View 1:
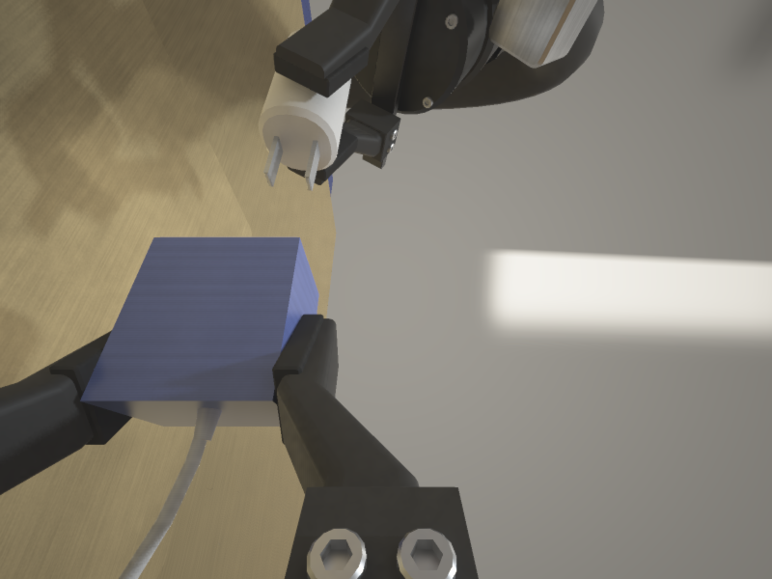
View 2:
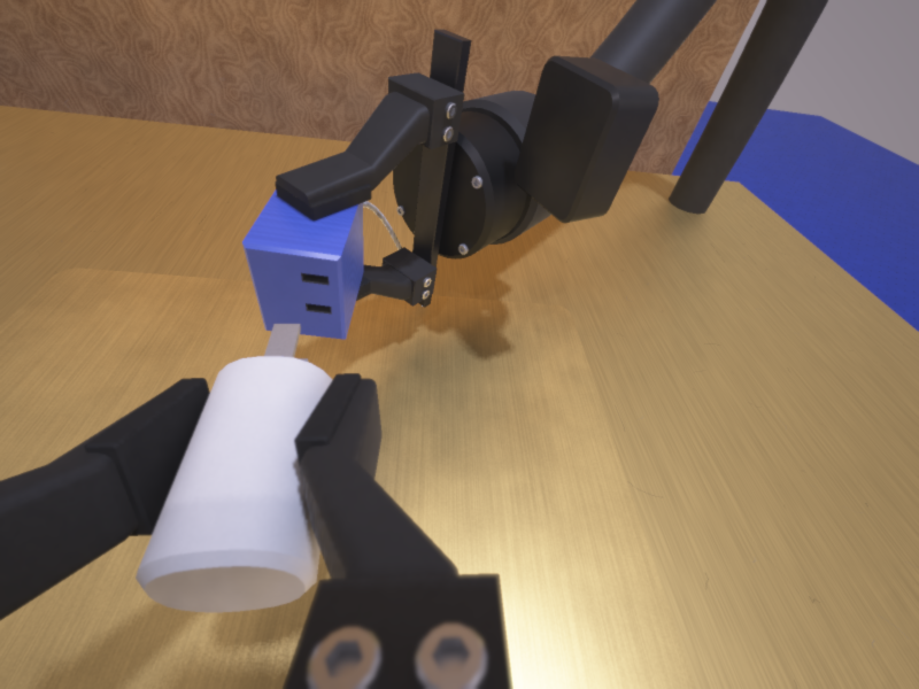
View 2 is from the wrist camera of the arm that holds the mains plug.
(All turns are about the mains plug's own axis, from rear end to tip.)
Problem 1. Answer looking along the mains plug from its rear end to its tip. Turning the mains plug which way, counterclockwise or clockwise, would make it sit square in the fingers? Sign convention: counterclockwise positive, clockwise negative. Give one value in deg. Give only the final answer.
7

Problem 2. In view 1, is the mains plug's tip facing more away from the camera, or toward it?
Toward
